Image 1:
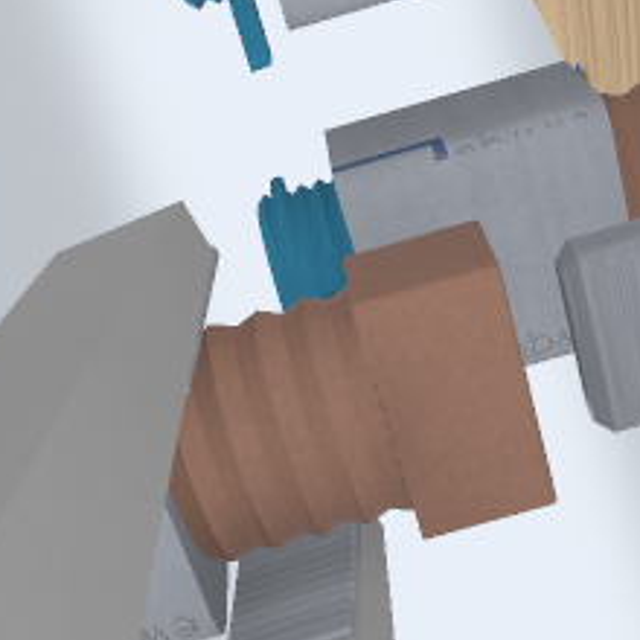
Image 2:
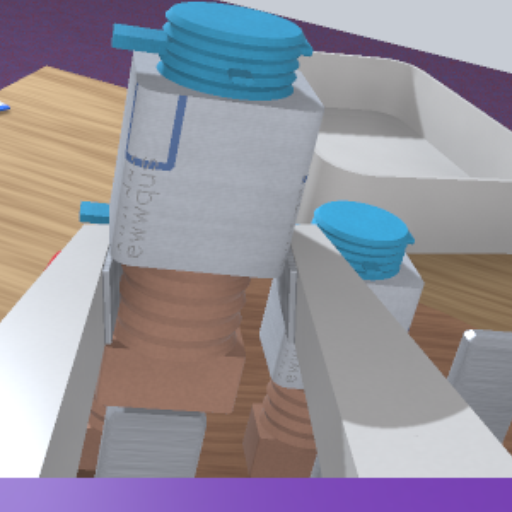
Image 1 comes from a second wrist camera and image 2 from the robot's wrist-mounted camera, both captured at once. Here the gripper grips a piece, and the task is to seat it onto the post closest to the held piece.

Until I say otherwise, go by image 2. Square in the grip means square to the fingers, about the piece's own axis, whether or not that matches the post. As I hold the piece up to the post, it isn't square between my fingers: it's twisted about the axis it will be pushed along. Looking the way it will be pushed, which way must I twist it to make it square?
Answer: Clockwise
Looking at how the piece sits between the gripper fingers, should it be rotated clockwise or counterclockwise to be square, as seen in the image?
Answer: Clockwise
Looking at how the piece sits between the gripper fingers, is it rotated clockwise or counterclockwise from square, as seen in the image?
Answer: Counterclockwise
